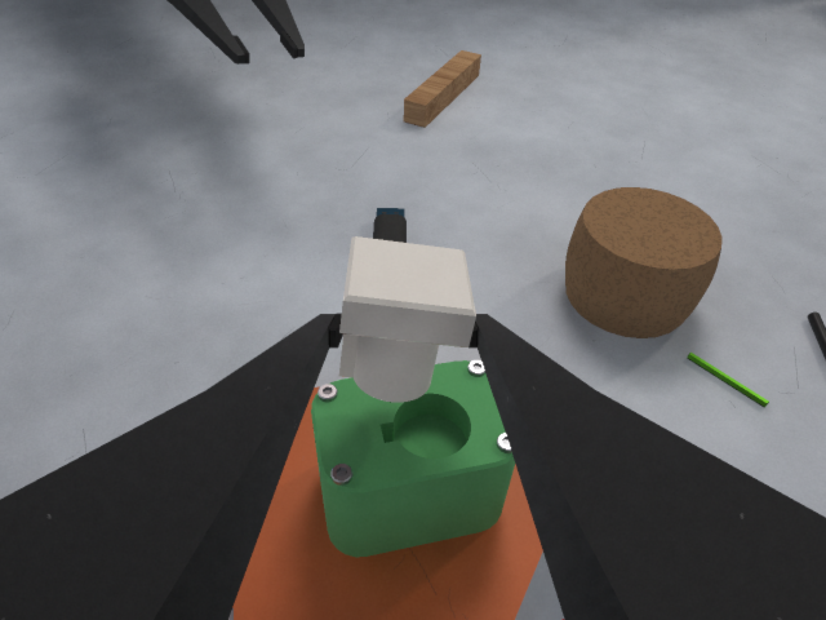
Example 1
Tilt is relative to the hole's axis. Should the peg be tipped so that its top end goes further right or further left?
left
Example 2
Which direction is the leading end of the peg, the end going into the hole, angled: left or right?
left
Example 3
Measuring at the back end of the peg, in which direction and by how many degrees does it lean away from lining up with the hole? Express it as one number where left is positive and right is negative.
-6°
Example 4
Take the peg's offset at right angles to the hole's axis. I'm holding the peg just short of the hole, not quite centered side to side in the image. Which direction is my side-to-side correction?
Rightward.
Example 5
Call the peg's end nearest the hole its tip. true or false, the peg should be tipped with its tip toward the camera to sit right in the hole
false
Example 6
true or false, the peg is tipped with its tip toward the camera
true
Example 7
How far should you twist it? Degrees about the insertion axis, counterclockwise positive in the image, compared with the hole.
+13
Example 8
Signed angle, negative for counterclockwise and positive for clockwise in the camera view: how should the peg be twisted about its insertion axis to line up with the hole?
-13°
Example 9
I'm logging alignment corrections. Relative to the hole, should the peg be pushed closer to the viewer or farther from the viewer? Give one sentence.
It should be pushed closer to the viewer.
